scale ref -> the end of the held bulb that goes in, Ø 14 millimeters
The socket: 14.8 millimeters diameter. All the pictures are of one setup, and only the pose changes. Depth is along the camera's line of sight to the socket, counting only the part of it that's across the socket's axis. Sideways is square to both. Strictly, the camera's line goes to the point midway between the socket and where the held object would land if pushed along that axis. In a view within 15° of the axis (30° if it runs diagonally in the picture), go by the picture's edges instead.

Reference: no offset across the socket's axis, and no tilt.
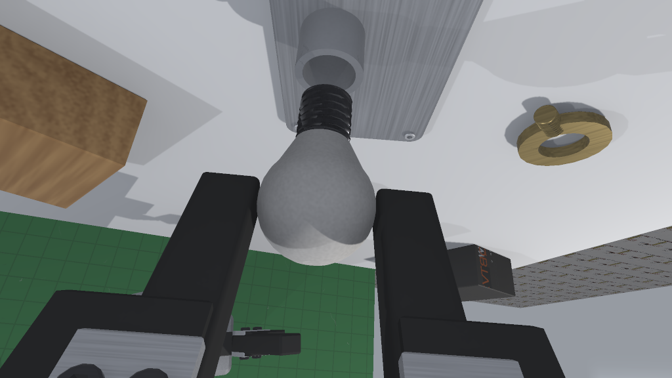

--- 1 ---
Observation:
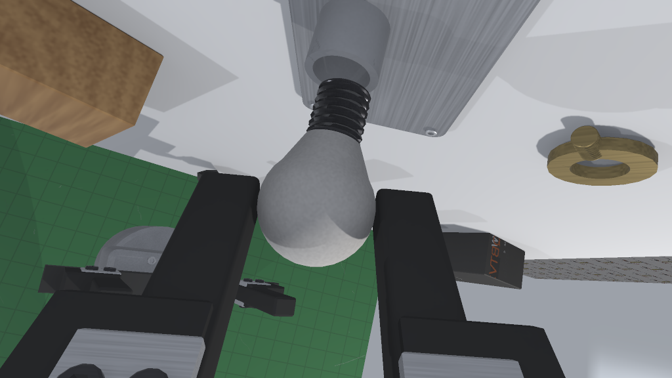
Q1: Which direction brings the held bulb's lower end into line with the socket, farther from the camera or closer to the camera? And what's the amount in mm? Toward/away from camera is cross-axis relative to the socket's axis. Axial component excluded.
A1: Closer, 2.1 mm
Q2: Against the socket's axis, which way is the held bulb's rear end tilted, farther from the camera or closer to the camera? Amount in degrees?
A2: 0°
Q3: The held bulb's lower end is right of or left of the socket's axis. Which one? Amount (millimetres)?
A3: Right, 2.1 mm

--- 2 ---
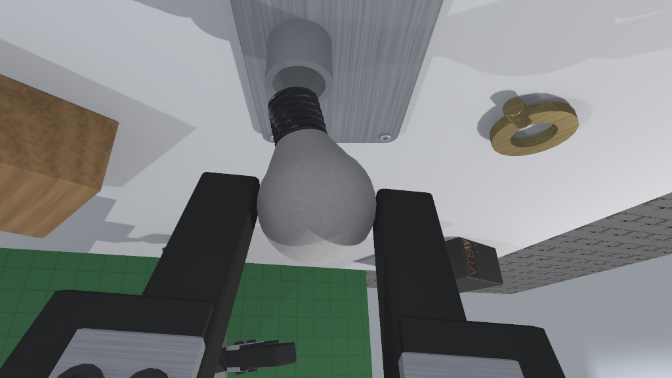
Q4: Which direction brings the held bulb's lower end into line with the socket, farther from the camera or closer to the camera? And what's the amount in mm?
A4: Farther, 1.1 mm
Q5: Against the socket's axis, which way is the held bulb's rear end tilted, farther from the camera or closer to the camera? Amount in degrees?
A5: Closer, 2°
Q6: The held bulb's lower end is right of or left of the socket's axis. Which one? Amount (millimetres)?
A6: Left, 1.6 mm

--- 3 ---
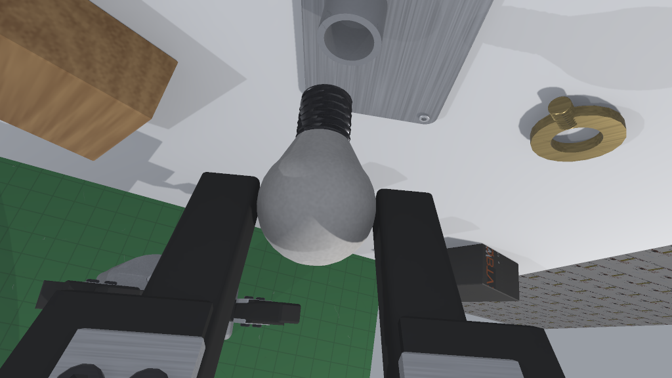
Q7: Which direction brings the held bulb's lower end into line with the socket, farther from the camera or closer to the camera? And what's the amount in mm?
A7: Closer, 0.4 mm
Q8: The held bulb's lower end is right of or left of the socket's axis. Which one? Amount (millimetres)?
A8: Left, 2.5 mm

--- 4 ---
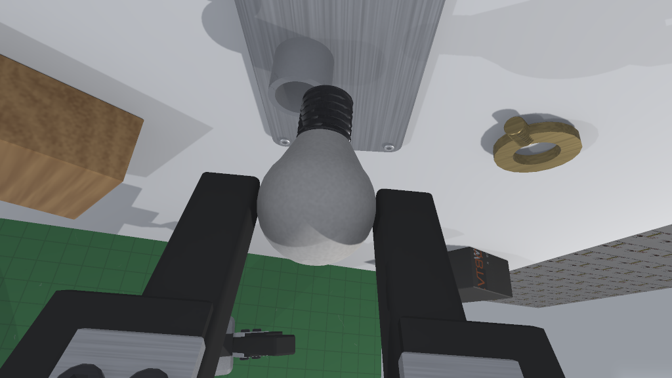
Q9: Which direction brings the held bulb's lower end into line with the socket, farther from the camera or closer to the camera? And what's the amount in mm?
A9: Farther, 11.0 mm
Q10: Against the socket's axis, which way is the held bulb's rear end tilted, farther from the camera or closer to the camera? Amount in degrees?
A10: Closer, 1°
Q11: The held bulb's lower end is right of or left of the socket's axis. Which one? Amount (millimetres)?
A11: Right, 8.1 mm

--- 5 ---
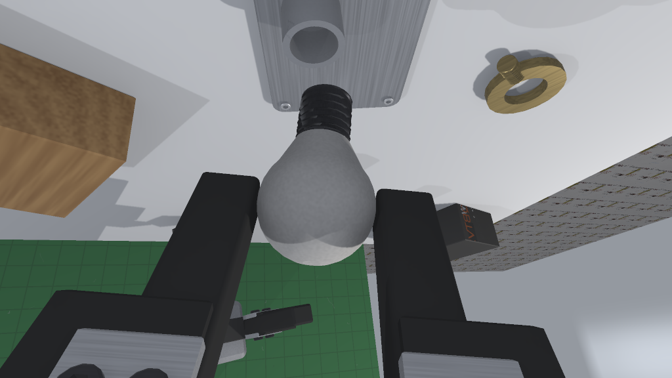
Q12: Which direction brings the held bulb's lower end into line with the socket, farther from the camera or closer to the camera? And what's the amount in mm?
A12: Farther, 4.4 mm
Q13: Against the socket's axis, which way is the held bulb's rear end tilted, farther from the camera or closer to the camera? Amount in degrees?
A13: Closer, 1°
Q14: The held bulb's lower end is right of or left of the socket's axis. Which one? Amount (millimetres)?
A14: Right, 2.1 mm

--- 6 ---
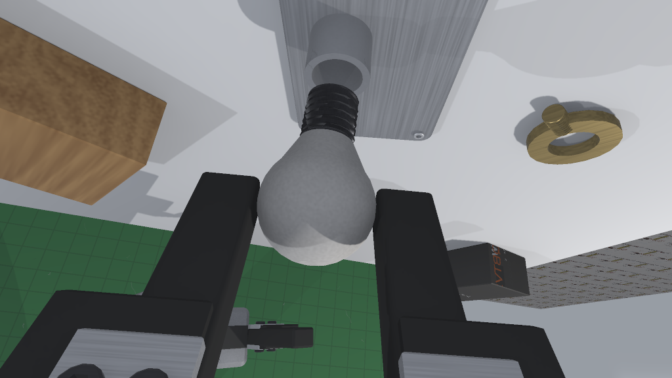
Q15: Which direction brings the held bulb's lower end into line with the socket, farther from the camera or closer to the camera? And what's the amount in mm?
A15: Farther, 4.5 mm
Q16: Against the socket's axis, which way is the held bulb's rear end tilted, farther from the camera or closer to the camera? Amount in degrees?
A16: Farther, 1°
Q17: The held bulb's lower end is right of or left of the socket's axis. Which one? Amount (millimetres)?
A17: Left, 0.4 mm

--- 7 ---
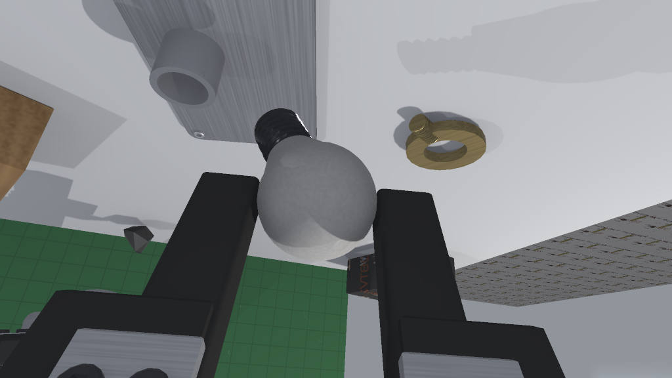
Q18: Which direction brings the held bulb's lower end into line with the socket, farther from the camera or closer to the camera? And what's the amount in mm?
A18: Farther, 11.9 mm
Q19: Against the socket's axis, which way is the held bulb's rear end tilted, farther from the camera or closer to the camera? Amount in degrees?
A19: Closer, 29°
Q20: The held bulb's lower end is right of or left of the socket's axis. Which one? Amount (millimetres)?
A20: Right, 27.9 mm
